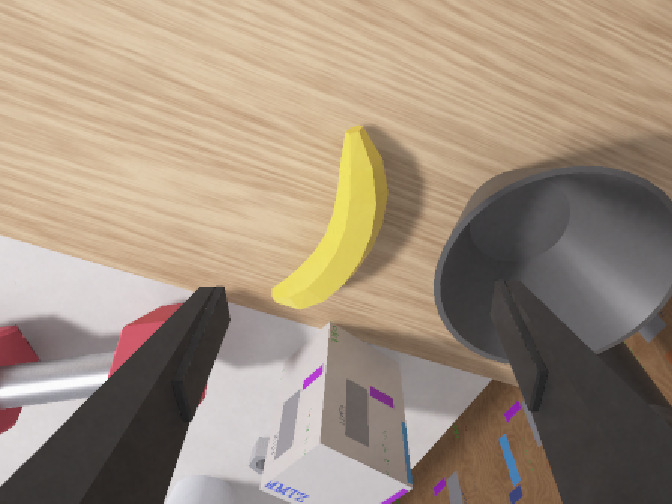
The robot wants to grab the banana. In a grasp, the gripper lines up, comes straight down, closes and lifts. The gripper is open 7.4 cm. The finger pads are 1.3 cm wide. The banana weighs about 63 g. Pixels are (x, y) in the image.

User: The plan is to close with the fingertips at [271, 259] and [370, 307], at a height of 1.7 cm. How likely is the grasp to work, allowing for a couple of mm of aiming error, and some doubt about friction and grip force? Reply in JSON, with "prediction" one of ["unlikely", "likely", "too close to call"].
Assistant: {"prediction": "too close to call"}
